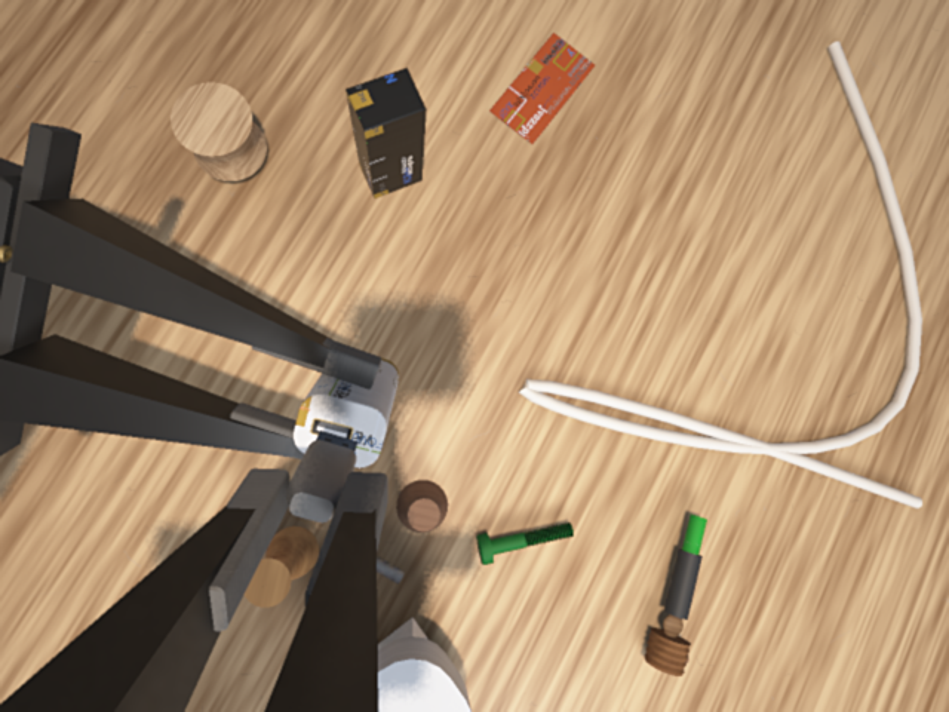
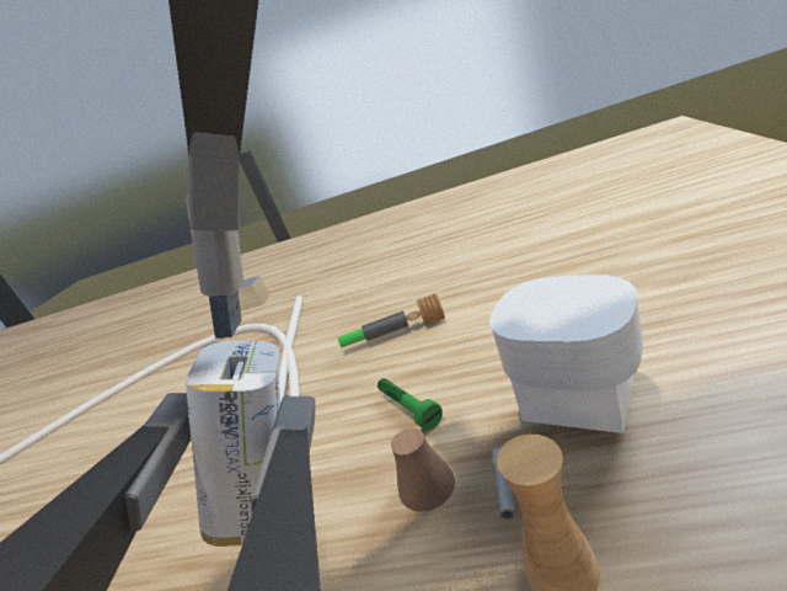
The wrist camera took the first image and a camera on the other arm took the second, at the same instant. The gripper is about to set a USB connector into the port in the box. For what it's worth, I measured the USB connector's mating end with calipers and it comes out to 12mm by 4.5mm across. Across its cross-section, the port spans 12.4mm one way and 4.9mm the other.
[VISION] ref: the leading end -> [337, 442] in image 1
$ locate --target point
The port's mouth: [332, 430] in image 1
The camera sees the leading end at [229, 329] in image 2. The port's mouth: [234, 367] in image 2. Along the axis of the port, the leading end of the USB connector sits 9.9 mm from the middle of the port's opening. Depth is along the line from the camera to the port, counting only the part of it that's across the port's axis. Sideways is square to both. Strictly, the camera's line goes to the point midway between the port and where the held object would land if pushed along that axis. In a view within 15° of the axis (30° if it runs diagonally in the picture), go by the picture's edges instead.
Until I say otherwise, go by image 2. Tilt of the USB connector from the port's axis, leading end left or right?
Right

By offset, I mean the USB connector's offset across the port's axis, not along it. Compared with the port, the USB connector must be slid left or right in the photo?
Right

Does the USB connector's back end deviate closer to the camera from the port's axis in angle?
No

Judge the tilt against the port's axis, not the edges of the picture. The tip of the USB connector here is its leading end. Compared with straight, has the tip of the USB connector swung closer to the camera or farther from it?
closer

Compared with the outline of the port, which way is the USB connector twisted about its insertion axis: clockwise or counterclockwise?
It's twisted clockwise.

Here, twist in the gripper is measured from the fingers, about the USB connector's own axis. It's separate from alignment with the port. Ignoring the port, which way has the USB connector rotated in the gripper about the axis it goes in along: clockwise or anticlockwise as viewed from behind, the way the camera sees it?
clockwise

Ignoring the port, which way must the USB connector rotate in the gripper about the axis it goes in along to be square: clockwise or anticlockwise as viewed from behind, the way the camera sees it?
anticlockwise

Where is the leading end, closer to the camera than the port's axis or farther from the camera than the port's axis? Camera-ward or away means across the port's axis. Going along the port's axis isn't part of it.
Farther

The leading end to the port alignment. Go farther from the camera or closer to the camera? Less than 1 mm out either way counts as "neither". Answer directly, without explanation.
Closer

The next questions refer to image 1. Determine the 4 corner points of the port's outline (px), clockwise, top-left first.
[314, 418], [352, 428], [349, 441], [311, 432]

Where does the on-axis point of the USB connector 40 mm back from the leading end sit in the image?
[312, 504]

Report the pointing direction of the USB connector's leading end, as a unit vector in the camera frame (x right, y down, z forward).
[-0.09, -0.23, 0.97]

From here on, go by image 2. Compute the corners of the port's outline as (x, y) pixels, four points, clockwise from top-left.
[229, 356], [247, 356], [240, 379], [220, 379]

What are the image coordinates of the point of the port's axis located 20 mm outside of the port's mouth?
[231, 299]

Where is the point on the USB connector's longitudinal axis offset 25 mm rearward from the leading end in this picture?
[216, 239]

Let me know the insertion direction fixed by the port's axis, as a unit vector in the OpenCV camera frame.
[-0.07, 0.94, 0.34]

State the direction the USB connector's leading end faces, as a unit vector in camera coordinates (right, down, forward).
[0.01, 0.94, 0.33]

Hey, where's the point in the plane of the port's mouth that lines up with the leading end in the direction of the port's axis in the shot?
[230, 361]

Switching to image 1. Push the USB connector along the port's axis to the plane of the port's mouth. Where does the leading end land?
[342, 428]

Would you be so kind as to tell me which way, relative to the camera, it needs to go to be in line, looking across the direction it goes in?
Away from the camera

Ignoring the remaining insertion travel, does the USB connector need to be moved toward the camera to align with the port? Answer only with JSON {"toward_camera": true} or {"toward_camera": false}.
{"toward_camera": false}
